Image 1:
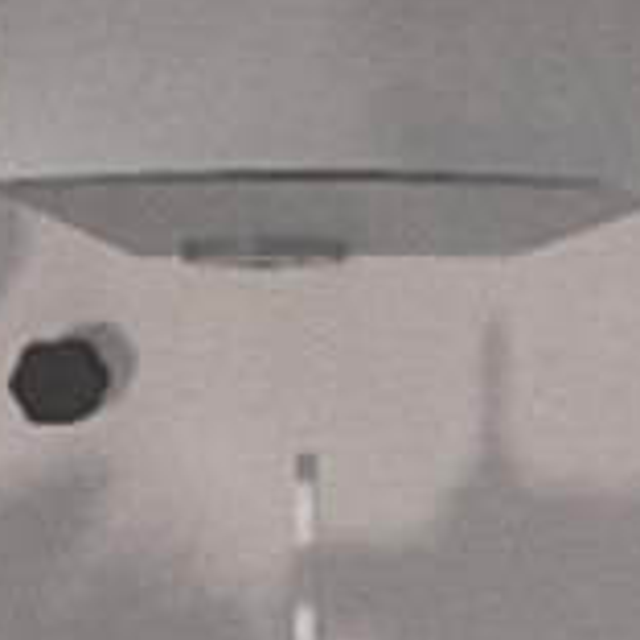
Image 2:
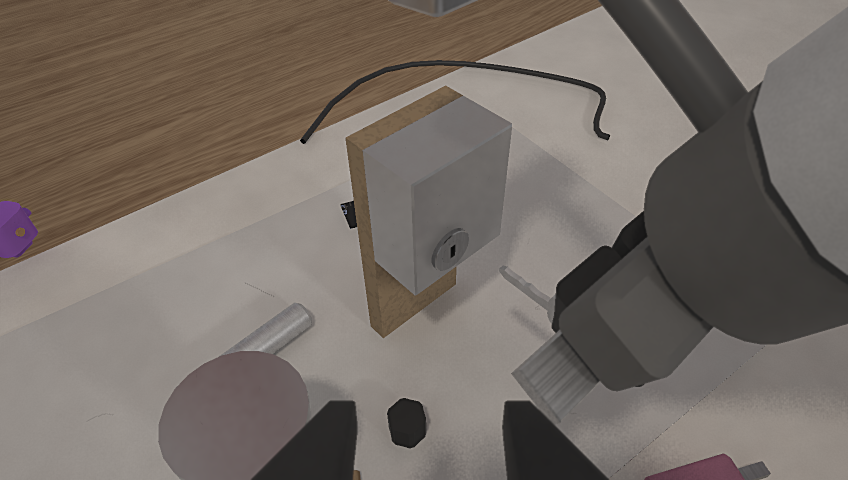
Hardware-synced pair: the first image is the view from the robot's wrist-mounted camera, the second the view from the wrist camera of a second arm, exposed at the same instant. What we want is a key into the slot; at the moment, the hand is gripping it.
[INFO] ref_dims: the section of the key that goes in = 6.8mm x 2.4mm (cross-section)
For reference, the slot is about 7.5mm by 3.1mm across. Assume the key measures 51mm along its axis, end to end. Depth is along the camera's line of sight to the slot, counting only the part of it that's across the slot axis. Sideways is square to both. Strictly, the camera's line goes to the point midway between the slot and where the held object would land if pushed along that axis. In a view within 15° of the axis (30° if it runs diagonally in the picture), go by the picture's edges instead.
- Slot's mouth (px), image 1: (264, 263)
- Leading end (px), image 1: (306, 453)
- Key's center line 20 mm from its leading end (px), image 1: (306, 606)
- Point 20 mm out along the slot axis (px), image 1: (264, 417)
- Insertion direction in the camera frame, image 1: [0.00, -0.99, -0.12]
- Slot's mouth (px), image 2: (452, 251)
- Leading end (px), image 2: (501, 268)
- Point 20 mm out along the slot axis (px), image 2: (484, 275)
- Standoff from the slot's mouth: 24.2 mm
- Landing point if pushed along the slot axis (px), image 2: (461, 238)
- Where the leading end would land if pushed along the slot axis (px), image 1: (306, 260)

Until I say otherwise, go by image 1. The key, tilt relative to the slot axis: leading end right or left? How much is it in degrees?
0 degrees

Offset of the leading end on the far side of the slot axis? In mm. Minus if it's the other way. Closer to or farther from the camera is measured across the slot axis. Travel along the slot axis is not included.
-4.4

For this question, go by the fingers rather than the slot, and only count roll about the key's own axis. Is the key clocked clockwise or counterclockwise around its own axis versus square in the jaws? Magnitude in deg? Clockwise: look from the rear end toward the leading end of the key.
Counterclockwise, 7 degrees

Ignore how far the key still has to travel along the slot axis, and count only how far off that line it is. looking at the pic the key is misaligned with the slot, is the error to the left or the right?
to the right

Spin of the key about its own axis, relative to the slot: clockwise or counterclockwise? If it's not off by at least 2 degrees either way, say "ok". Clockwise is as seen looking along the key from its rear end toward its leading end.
Counterclockwise

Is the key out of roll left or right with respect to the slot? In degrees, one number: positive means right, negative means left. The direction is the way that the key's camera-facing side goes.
-7

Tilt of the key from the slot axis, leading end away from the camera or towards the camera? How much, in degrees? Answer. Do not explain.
0 degrees
